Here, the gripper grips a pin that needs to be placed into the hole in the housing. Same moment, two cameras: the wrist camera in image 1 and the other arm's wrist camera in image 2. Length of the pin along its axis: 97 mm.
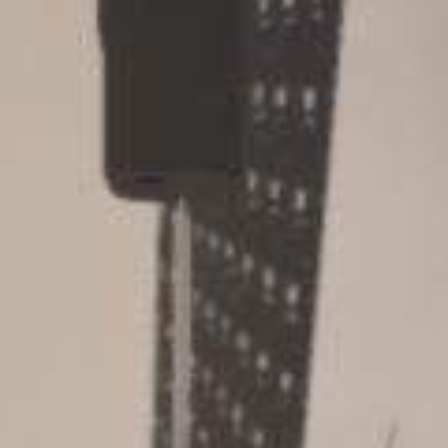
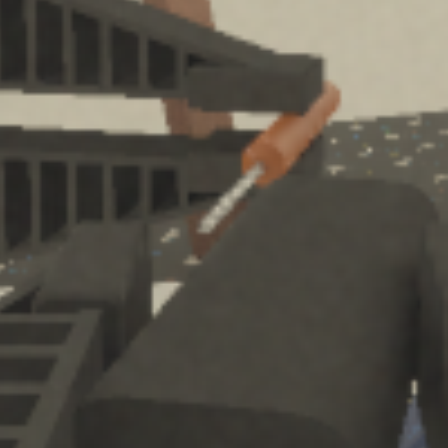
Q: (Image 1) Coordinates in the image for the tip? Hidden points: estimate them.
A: (181, 197)
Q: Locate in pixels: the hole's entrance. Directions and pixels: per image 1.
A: (148, 180)
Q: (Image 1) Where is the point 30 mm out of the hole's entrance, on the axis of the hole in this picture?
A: (148, 415)
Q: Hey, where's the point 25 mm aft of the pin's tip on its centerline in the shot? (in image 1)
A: (181, 418)
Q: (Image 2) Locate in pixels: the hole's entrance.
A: (309, 219)
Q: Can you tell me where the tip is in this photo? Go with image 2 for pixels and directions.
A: (199, 232)
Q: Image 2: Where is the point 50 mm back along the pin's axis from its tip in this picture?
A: (278, 147)
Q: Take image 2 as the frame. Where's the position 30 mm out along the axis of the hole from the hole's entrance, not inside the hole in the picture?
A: (346, 161)
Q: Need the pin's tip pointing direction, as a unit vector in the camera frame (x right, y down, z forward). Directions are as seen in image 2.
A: [-0.18, 0.15, -0.97]
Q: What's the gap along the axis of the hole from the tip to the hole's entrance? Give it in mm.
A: 4.7 mm
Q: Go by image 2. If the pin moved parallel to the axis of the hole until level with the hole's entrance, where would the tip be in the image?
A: (189, 243)
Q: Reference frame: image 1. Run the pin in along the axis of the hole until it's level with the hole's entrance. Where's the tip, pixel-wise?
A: (182, 154)
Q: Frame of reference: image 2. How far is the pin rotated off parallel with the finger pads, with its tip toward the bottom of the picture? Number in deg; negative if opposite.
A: 0
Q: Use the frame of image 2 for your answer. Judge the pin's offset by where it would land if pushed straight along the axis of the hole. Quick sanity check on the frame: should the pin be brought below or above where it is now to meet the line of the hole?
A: Above
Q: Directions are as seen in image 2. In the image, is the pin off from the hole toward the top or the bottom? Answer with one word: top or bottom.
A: bottom
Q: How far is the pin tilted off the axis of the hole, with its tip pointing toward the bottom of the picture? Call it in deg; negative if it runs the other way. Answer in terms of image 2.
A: 0
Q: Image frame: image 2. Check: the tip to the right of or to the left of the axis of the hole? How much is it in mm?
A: Left, 15.8 mm
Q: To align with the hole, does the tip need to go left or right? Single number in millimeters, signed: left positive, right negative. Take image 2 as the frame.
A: -15.8
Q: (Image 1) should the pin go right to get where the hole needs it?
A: no
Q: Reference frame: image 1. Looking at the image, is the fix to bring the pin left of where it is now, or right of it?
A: The fix is to bring it left.
